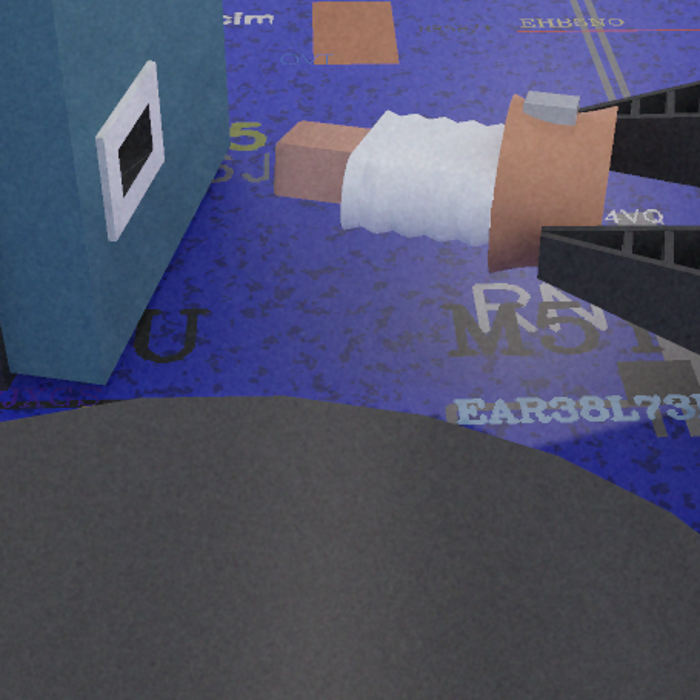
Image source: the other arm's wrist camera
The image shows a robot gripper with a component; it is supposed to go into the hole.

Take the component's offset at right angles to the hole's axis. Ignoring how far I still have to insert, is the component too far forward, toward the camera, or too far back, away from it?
It's too far back.
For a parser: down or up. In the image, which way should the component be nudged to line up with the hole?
down
